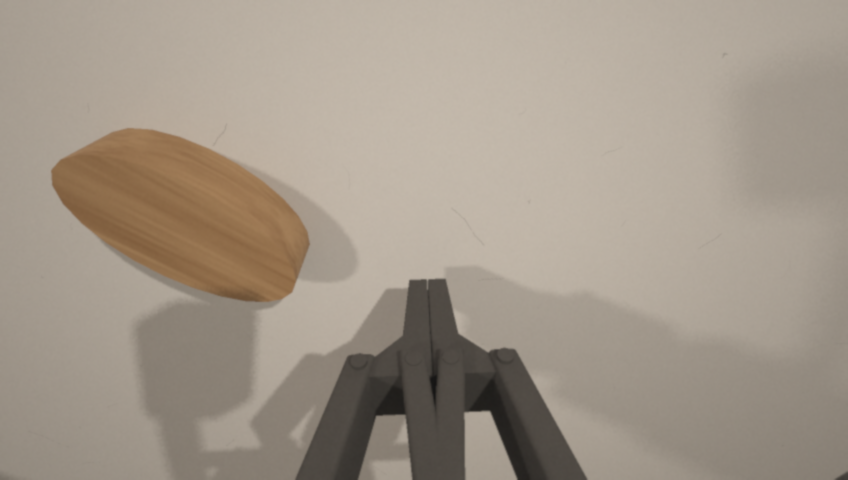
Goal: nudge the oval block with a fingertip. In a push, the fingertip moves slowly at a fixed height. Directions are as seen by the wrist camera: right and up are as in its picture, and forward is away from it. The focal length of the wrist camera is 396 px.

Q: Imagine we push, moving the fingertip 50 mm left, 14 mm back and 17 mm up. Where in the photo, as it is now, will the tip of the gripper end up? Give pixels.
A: [276, 252]

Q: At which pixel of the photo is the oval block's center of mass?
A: [200, 219]

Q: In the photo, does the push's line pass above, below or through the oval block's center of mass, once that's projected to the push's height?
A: Through it

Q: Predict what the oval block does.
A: It slides along with almost no turn.
